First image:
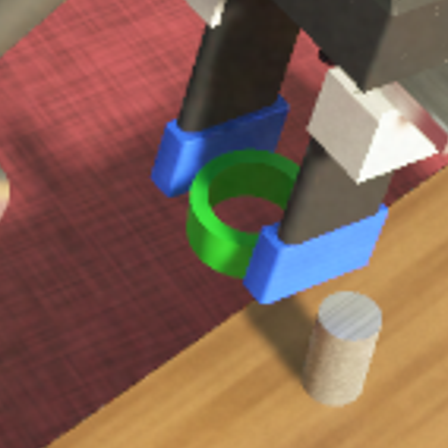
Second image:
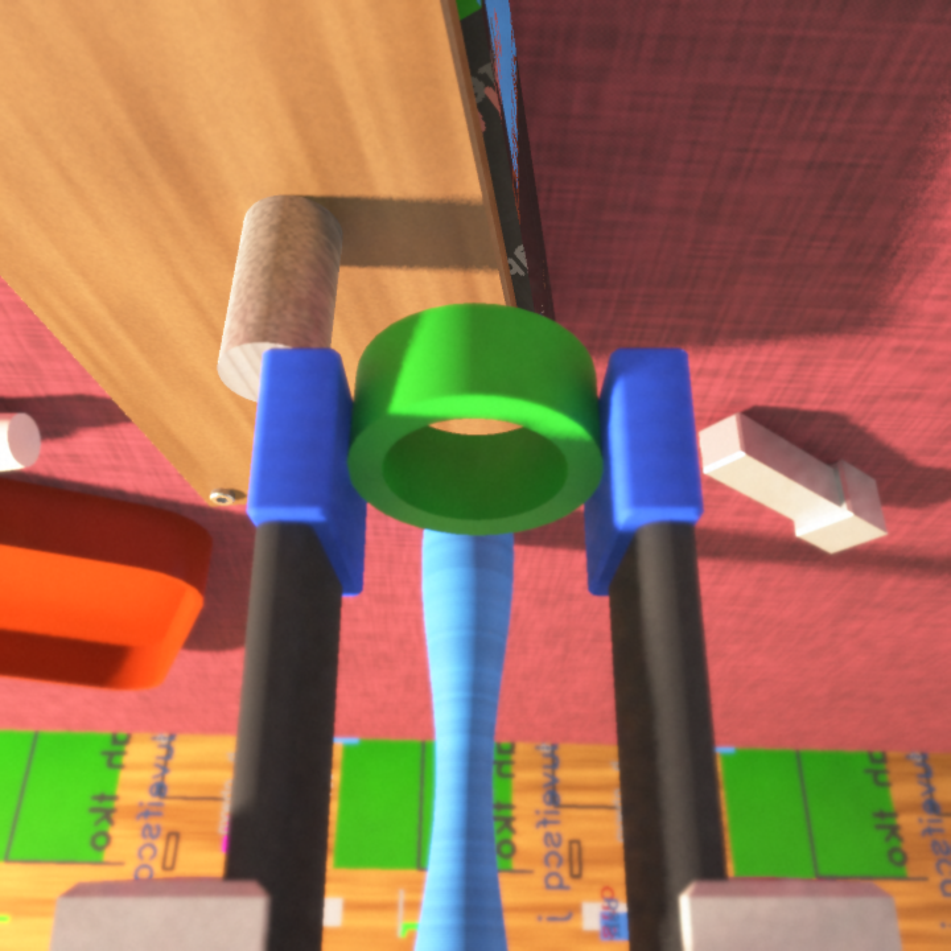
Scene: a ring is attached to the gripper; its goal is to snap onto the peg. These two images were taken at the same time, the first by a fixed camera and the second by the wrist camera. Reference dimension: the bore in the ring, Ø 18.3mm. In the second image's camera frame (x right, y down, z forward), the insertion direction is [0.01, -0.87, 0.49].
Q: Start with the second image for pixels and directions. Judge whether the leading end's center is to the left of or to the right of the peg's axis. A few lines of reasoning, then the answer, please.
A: Leading end at (476, 384), peg at (272, 375)
Gap along the axis ≈ 7.3 mm
Pushed straight on, it lands at (476, 329)
Its miss has a component of 199.4 px right
Scale that way ≈ 8.91 px/mm
Offset = 199.4 / 8.91 = 22.4 mm
So: Right

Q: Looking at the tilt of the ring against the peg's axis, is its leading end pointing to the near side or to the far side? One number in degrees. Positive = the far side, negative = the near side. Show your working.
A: Leading end at (476, 384)
10 mm back along its center line: (475, 463)
If it were straight, that would be at (475, 466)
The difference has a component of 3.0 px to the near side
At about 5.19 px/mm, that's 3.0 / 5.19 = 0.6 mm
Its rear end leans asin(0.6 / 10) = 3° that way, so its leading end points to the far side
So: +3

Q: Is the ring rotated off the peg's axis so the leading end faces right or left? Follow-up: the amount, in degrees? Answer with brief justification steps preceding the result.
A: Leading end at (476, 384)
10 mm back along its center line: (475, 463)
If it were straight, that would be at (475, 466)
The difference has a component of 0.7 px left
At about 10.0 px/mm, that's 0.7 / 10.0 = 0.1 mm
Its rear end leans asin(0.1 / 10) = 1° that way, so its leading end points right
So: Right, 1°

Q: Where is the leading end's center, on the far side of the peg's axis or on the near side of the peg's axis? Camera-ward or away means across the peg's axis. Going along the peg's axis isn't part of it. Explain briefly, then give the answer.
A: The second image: leading end at (476, 384), peg at (272, 375)
The first image: leading end at (248, 231), peg at (350, 315)
Let g be the gap along the axis, d the offset away from the second image's camera, and s the offset to the right in the second image
s ≈ 22.4 mm
In the second image it looks -2.6 mm out along the axis: 0.82 g + 0.56 d - 0.07 s = -2.6
In the first image it looks -24.0 mm across the axis (right is positive): 0.76 d - 0.65 s = -24.0
Solving: g = 7.2 mm, d = -12.4 mm
So: Near side
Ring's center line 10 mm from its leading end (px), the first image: (253, 201)
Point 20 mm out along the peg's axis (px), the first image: (368, 254)
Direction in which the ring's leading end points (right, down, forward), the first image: [0.09, 0.58, 0.81]
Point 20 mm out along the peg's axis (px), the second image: (250, 529)
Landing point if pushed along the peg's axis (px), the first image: (243, 253)
